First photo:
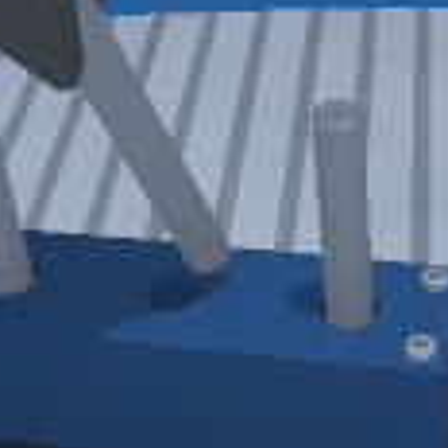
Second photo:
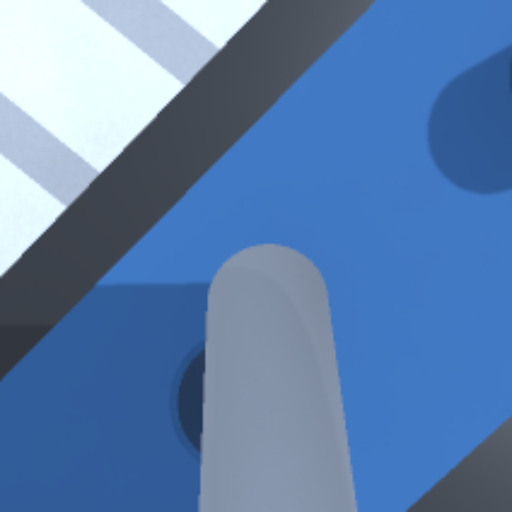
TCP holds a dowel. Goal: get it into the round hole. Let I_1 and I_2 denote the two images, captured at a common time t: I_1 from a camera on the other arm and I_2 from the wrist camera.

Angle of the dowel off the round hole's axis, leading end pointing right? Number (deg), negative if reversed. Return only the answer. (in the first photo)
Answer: 14

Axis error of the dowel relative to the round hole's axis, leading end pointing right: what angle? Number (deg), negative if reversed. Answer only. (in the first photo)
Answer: 14

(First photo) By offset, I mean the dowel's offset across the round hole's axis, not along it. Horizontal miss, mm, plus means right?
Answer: 9 mm

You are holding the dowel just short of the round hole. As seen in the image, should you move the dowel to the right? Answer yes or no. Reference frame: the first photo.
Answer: No

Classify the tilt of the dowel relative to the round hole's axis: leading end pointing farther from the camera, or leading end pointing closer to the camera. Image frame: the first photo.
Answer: Farther

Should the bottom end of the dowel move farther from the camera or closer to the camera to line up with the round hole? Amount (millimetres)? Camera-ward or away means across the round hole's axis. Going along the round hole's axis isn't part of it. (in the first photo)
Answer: Closer, 1 mm

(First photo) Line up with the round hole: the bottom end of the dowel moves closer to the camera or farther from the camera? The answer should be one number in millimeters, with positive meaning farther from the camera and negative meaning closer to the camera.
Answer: -1
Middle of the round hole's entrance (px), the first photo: (173, 290)
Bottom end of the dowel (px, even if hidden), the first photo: (210, 255)
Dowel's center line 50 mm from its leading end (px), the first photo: (116, 95)
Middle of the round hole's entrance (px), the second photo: (241, 403)
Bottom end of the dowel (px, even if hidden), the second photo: (267, 301)
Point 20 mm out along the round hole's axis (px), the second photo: (216, 418)
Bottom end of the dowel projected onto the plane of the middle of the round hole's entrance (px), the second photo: (273, 301)
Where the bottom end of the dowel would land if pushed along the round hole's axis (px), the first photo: (213, 280)

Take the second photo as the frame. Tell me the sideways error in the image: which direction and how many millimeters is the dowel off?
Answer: Right, 3 mm

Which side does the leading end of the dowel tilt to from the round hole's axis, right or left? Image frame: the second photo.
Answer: Left
